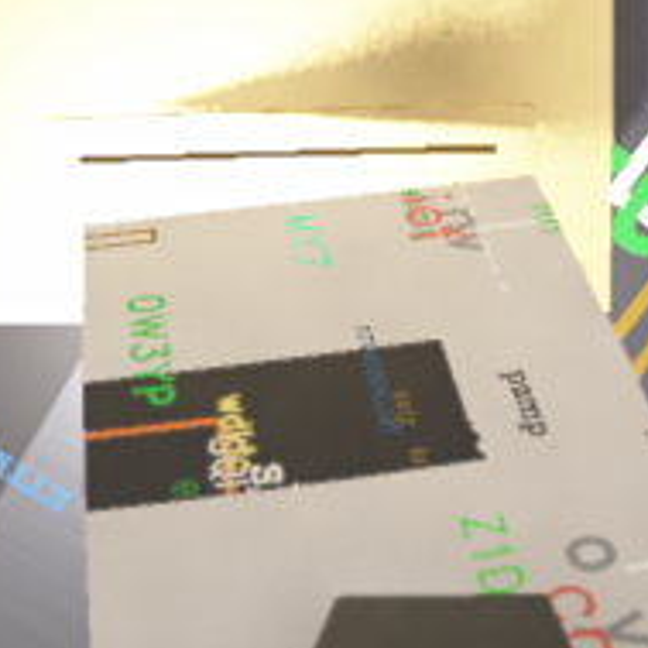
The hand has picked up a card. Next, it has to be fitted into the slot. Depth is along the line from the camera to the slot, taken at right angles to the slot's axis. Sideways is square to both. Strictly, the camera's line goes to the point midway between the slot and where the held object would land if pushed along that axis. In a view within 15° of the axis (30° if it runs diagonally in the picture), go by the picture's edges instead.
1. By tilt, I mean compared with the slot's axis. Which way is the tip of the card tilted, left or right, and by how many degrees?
Left, 17 degrees

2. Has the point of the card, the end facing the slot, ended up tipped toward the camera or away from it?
Toward the camera

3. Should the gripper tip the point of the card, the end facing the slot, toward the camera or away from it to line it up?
Away from it

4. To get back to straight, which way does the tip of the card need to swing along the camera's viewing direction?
Away from the camera

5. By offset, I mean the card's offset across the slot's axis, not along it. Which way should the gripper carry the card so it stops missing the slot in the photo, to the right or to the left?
It should carry it to the left.

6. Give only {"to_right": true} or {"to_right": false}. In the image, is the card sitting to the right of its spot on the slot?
{"to_right": true}
